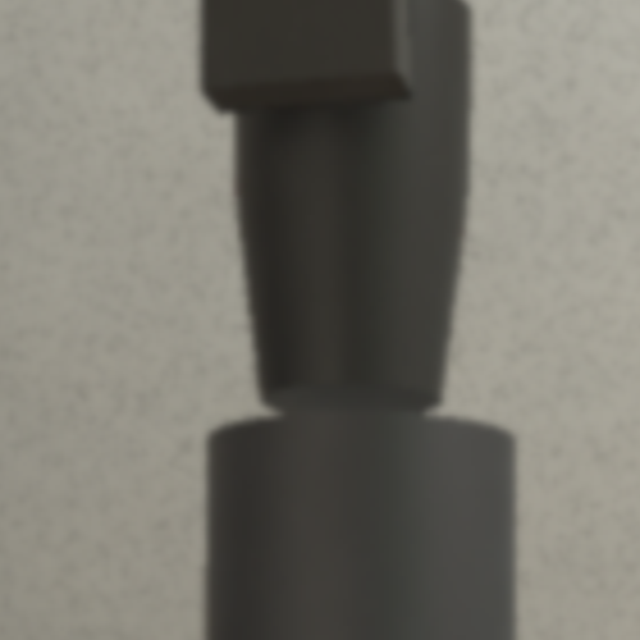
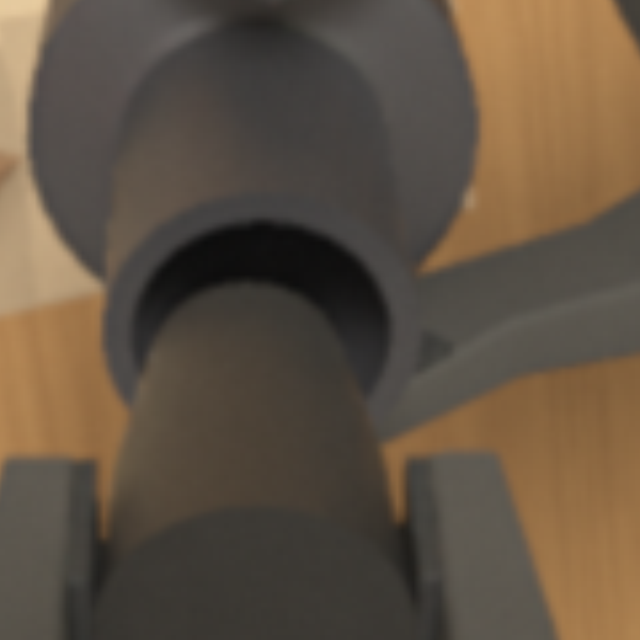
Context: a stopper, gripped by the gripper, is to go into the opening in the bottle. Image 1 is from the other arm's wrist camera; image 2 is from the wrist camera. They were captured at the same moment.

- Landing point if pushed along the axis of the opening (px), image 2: (246, 349)
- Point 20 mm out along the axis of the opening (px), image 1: (362, 229)
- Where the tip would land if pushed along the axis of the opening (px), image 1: (350, 442)
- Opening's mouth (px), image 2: (261, 336)
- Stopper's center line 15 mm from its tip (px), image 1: (351, 246)
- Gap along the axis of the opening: 4 mm
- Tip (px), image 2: (246, 370)

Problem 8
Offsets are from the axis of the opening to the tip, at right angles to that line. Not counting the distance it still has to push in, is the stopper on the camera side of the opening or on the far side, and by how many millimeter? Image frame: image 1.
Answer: On the far side, 2 mm.

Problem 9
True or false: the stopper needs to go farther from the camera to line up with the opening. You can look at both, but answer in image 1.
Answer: False
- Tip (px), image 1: (350, 402)
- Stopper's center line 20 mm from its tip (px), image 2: (250, 498)
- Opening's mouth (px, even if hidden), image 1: (361, 439)
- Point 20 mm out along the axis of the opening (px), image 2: (266, 459)
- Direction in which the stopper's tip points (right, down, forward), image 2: [0.02, -0.53, 0.85]
